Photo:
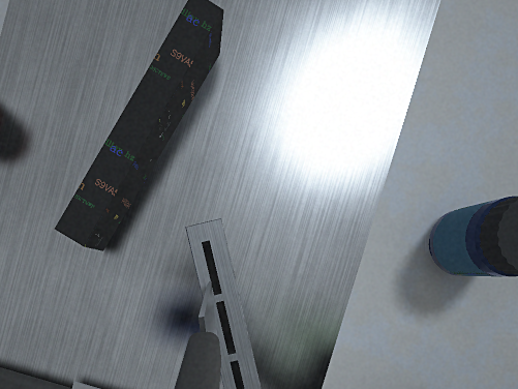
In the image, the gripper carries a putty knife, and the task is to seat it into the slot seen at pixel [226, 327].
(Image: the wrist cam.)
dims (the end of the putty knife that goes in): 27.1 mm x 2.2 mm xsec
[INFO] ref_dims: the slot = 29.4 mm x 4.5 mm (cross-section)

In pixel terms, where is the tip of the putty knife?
(213, 305)

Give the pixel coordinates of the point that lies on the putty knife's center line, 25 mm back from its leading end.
(210, 321)

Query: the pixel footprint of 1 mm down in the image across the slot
1.8

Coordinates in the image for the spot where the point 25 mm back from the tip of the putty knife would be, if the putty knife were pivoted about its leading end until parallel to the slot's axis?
(214, 310)

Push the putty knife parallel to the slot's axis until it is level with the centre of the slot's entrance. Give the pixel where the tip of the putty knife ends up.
(212, 304)

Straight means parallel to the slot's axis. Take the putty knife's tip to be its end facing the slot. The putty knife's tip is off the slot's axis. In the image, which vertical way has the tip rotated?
Up

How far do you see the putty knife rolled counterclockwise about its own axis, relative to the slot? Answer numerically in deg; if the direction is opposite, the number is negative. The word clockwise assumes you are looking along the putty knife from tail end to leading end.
-7.1

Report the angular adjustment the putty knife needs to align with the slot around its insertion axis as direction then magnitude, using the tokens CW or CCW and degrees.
CCW 7.1

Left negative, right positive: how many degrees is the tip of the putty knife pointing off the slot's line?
5.1°

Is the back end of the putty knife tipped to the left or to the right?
left

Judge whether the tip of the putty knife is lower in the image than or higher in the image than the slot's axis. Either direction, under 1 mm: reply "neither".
higher

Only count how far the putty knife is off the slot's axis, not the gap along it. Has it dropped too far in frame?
No
